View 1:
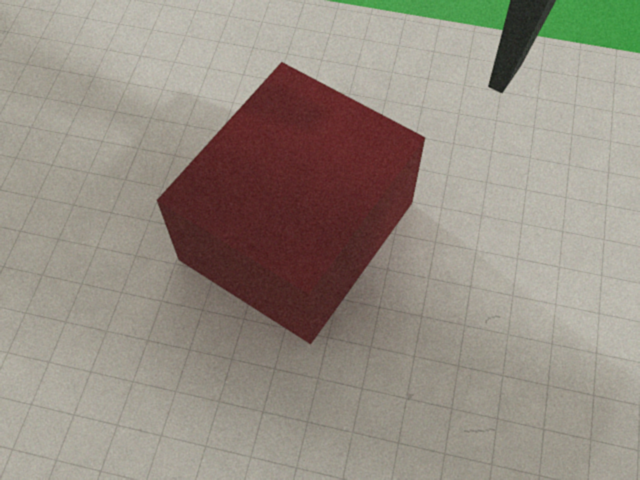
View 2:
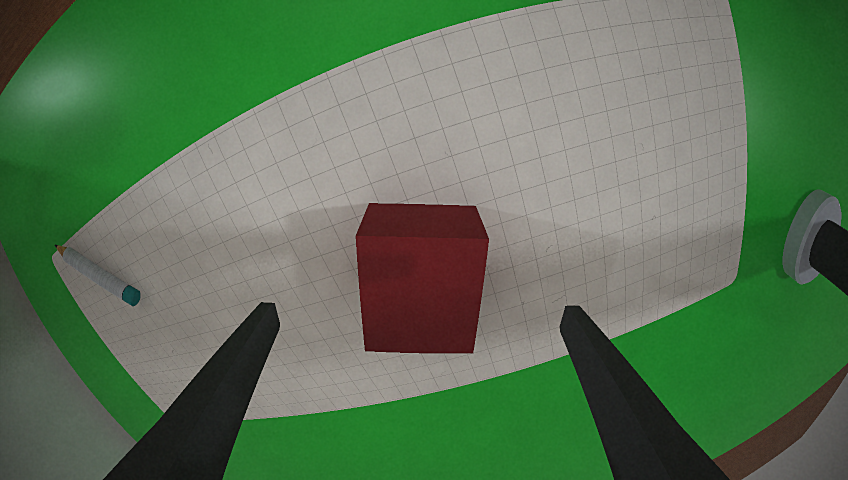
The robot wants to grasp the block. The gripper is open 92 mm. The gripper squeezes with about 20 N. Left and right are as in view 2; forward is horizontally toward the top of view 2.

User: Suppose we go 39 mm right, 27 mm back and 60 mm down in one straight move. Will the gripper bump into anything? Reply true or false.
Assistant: true
